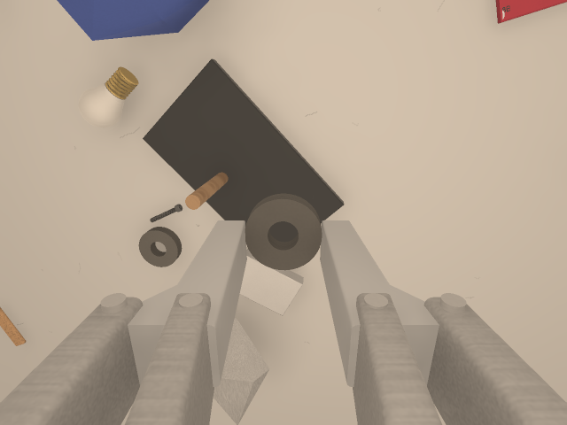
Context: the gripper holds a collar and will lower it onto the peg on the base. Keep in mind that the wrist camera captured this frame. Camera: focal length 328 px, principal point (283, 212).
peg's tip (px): (192, 202)
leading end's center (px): (284, 228)
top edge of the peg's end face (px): (192, 194)
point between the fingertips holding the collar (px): (283, 241)
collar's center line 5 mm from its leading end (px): (283, 234)
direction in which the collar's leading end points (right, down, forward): [0.05, -0.33, 0.94]
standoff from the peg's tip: 26.8 mm
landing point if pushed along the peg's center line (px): (290, 205)

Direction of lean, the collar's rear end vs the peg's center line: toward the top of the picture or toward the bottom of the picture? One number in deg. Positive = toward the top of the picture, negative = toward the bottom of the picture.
0
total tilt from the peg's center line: 3°
